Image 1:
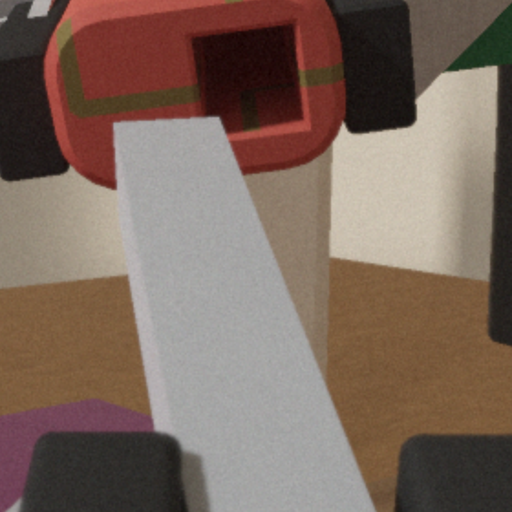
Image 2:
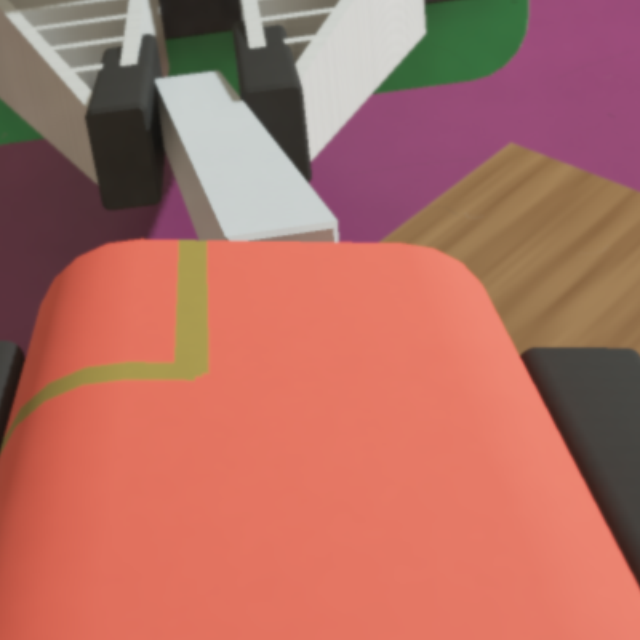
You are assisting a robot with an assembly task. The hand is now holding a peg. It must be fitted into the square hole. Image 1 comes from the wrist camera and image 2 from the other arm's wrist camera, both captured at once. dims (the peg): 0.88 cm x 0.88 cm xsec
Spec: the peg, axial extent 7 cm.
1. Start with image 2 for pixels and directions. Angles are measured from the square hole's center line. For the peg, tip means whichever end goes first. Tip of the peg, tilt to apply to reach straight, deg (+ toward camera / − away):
-5°
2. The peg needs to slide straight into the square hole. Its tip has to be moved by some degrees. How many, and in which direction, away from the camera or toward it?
5 degrees, away from the camera.
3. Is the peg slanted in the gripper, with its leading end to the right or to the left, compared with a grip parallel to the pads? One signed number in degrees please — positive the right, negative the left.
7
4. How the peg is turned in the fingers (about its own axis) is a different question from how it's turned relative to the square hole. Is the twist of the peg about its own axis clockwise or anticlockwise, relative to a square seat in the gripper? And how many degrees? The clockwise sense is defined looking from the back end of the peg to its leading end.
anticlockwise, 2°
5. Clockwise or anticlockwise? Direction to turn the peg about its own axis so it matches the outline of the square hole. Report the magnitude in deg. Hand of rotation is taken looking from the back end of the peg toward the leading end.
anticlockwise, 7°
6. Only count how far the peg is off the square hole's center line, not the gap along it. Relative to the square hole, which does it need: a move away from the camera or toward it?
toward
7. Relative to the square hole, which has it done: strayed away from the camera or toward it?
away
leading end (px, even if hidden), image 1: (167, 167)
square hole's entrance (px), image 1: (248, 82)
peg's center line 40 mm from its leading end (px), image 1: (237, 424)
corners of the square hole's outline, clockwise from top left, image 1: (190, 38), (293, 24), (305, 125), (205, 139)
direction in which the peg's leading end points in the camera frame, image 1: [-0.17, -0.50, 0.85]
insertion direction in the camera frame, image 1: [-0.05, -0.43, 0.90]
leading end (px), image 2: (287, 283)
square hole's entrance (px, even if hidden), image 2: (185, 359)
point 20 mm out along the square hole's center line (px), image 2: (188, 235)
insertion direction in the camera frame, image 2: [0.03, 0.45, -0.89]
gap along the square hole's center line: 16.1 mm
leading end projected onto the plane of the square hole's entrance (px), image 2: (305, 391)
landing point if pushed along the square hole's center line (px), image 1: (171, 117)
